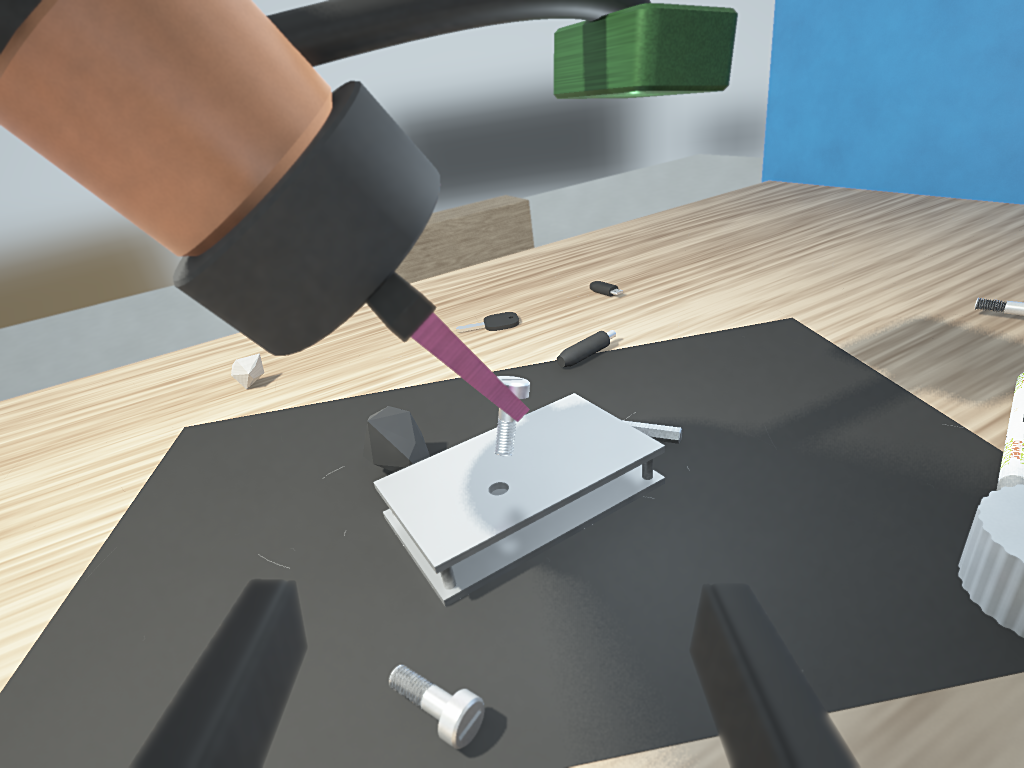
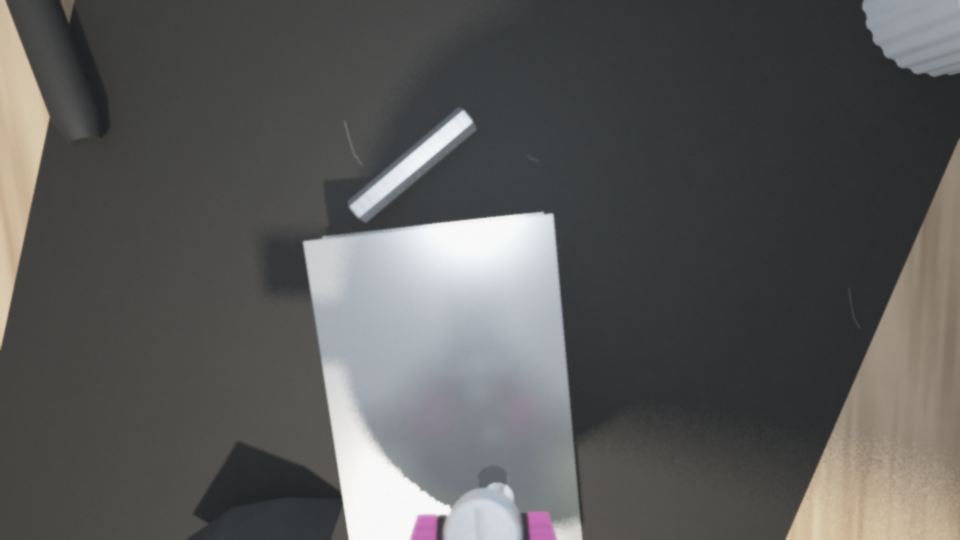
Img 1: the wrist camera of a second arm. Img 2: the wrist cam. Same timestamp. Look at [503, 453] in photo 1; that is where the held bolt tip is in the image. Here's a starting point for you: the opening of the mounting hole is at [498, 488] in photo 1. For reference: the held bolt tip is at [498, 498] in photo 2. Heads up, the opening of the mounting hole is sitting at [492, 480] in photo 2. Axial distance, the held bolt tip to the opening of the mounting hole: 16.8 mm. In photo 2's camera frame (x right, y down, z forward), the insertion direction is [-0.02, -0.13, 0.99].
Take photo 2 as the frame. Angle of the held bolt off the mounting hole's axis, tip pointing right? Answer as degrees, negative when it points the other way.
7
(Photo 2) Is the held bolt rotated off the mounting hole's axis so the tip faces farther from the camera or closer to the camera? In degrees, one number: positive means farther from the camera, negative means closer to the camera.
20
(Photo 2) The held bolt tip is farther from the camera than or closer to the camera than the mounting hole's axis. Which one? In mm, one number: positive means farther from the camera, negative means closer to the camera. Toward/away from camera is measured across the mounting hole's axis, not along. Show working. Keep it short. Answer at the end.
Photo 2: tip at [498, 498], mounting hole at [492, 480]
Photo 1: tip at [503, 453], mounting hole at [498, 488]
Let g be the gap along the axis, d the offset away from photo 2's camera, and s the offset to the right in photo 2
s ≈ 1.1 mm
In photo 2 it looks 4.4 mm out along the axis: 0.5 g + 0.87 d - 0.01 s = 4.4
In photo 1 it looks 13.8 mm out along the axis: 0.79 g - 0.24 d - 0.56 s = 13.8
Solving: g = 16.8 mm, d = -4.6 mm
So: -4.6
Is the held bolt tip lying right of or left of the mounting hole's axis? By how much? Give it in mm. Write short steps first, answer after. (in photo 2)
Tip at [498, 498], mounting hole at [492, 480]
Gap along the axis ≈ 16.8 mm
Pushed straight in, it lands at [495, 464]
Its miss has a component of 3.8 px right
Scale that way ≈ 3.54 px/mm
Offset = 3.8 / 3.54 = 1.1 mm
So: Right, 1.1 mm
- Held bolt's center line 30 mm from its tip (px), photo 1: [511, 383]
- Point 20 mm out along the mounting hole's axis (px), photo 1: [491, 450]
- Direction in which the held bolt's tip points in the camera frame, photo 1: [-0.10, 0.97, 0.23]
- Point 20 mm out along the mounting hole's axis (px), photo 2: [496, 524]
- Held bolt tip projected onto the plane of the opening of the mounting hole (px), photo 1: [509, 485]
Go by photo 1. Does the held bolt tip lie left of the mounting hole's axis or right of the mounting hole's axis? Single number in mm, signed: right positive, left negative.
4.7
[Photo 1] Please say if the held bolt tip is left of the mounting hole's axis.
No
